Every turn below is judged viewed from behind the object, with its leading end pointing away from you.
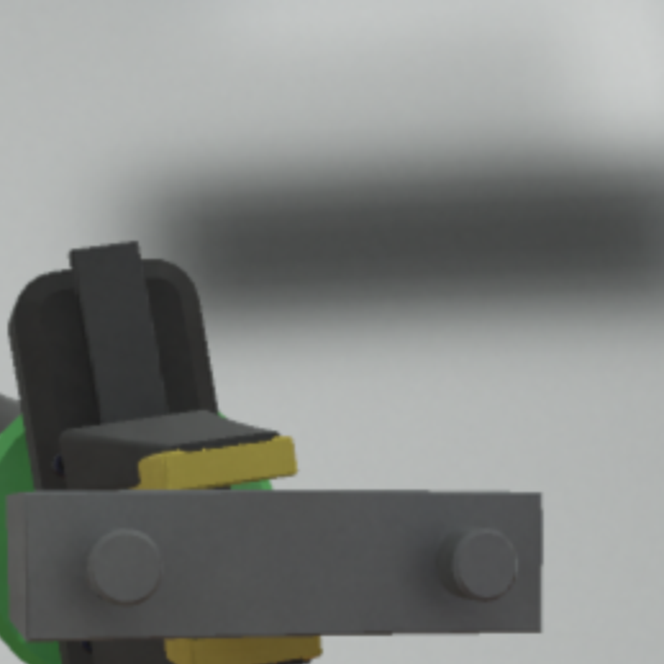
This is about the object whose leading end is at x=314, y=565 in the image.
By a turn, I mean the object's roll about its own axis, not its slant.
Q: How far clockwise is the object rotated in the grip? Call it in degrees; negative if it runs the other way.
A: -8

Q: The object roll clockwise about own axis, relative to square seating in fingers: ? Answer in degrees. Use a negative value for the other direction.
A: -8
